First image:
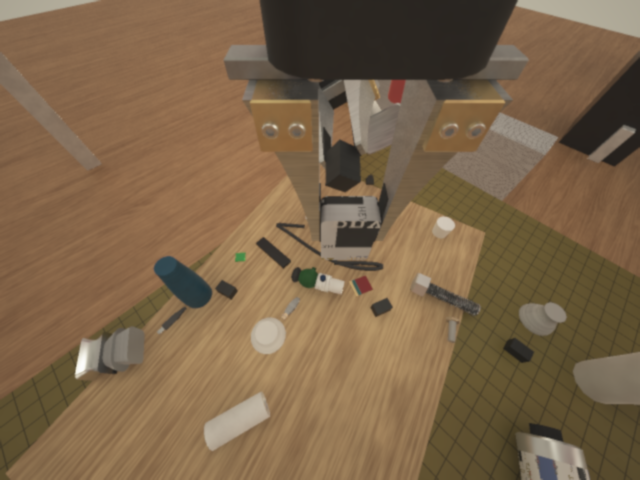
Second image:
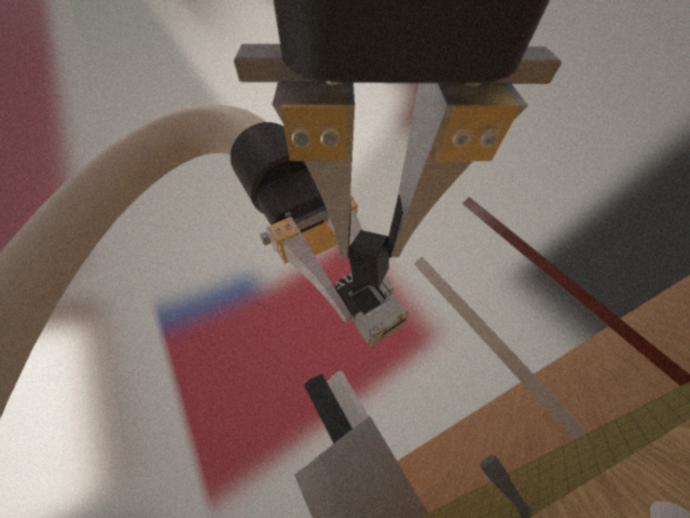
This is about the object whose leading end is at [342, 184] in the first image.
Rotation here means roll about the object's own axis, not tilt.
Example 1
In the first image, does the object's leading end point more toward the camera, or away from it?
toward
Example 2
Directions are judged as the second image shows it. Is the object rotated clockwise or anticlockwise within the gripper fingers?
clockwise
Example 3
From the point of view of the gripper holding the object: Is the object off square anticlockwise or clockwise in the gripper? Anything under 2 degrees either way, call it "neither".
clockwise
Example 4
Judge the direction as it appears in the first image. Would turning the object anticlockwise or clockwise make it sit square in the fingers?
clockwise
